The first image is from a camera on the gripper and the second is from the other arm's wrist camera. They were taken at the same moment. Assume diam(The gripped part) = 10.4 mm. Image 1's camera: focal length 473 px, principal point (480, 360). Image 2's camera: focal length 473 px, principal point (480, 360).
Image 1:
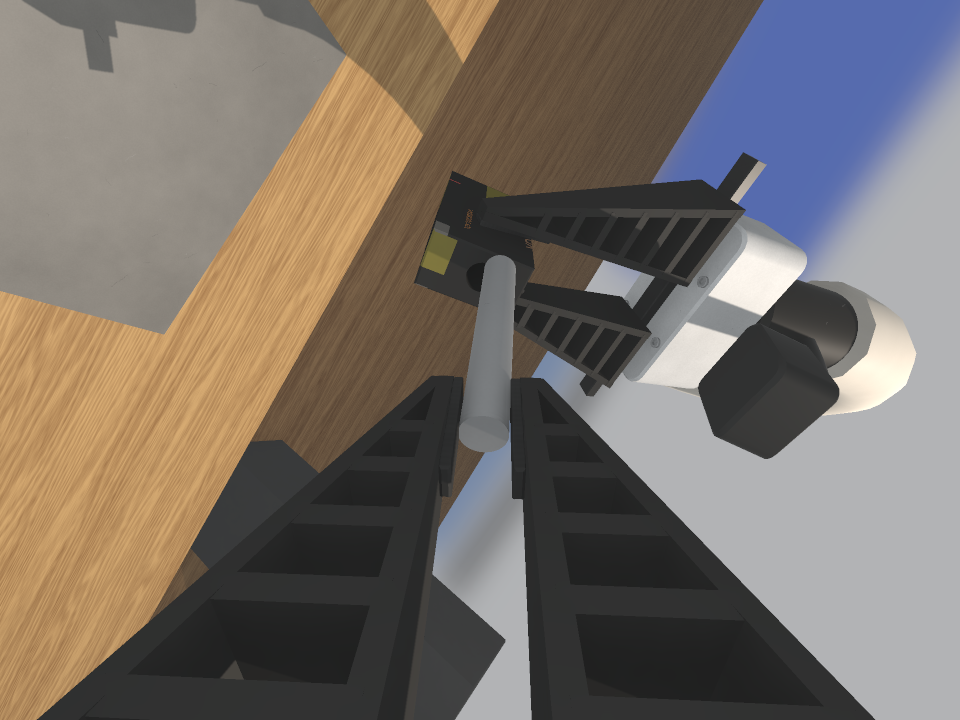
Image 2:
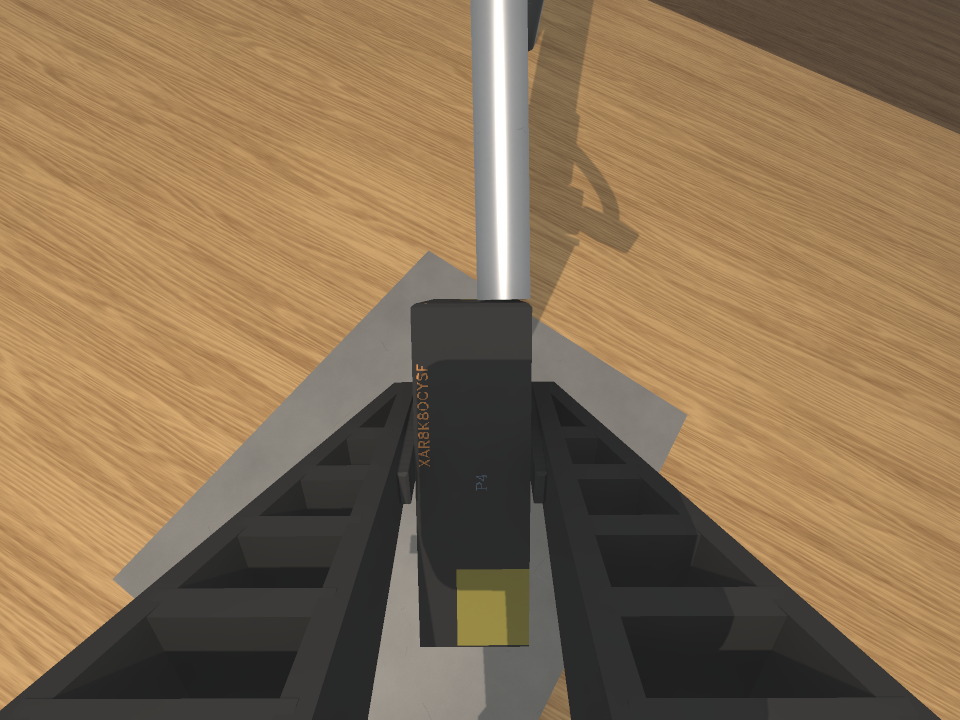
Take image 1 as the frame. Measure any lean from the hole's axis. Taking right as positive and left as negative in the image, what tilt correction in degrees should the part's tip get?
-2.2°
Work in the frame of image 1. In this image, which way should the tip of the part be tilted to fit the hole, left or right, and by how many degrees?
Left, 2.2 degrees
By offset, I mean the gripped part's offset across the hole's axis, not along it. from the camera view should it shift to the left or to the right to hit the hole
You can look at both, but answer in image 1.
to the left
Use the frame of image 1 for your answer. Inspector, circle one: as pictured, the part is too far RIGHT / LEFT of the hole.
Right
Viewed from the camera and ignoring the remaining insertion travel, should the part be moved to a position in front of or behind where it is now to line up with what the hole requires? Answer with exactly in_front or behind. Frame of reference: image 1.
behind
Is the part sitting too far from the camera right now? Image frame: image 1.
No
